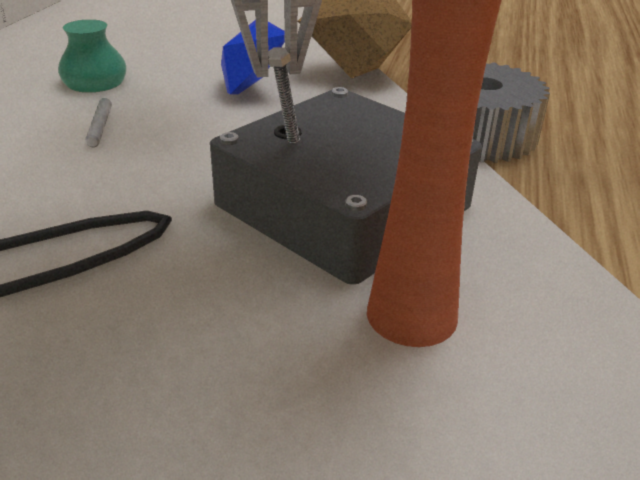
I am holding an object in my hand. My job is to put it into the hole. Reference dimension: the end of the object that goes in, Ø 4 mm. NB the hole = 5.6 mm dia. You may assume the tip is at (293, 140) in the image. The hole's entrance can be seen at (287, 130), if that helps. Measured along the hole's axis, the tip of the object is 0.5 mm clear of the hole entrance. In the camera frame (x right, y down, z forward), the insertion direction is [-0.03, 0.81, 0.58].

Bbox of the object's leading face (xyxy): [287, 136, 299, 143]
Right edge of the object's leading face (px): (299, 139)
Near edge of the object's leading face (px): (294, 143)
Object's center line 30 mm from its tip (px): (277, 55)
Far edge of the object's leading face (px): (293, 136)
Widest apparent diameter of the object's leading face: 12 px
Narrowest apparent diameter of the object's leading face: 7 px
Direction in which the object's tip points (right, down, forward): [0.13, 0.70, 0.70]
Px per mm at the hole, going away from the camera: 1.4
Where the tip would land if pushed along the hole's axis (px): (293, 141)
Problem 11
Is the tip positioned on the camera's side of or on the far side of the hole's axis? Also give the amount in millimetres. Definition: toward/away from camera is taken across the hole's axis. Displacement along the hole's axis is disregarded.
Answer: Camera's side, 8 mm
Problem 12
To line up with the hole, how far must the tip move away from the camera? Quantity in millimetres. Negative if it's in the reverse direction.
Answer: +8
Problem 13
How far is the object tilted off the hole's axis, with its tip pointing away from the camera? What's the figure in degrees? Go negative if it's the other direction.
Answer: +9
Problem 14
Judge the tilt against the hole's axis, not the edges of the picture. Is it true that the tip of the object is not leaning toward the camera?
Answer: Yes
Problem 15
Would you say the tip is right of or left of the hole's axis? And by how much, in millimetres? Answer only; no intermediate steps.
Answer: Right, 2 mm
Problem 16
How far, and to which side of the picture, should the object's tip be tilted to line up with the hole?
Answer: 9° to the left
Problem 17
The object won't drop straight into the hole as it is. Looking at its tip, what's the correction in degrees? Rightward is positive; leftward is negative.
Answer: -9°
